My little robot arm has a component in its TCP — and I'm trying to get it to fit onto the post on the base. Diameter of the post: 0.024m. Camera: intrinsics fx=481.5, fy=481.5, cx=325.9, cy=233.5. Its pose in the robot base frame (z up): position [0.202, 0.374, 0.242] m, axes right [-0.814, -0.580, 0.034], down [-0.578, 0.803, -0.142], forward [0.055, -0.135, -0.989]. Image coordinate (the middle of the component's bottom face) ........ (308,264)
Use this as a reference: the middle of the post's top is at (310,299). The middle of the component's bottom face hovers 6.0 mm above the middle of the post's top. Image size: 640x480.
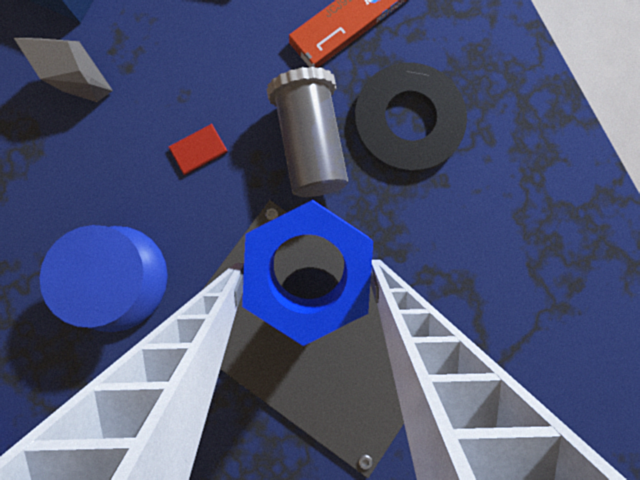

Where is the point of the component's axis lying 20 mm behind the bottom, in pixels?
(307,274)
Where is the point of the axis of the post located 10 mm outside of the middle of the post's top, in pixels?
(310,299)
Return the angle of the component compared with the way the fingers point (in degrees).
13°
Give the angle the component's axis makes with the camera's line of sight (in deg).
8°
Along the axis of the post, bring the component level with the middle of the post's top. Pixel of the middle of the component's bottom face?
(308,265)
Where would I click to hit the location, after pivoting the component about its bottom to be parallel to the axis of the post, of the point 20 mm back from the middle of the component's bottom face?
(308,259)
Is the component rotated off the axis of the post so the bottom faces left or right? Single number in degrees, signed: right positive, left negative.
1
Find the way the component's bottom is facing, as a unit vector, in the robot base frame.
[0.11, -0.19, -0.97]
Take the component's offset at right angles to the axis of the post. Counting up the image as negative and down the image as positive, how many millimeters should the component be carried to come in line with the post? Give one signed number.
+12 mm
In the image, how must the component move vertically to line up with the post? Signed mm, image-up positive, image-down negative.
-12 mm
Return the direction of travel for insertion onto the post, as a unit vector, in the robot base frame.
[0.00, 0.00, -1.00]
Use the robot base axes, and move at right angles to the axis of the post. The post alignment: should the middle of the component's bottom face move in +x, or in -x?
-x
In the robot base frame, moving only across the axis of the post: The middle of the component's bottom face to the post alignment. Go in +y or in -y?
+y
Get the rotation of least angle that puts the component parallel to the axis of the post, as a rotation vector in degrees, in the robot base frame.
[11, 7, 0]
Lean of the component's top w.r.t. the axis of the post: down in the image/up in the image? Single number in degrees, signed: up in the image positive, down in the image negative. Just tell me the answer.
-13
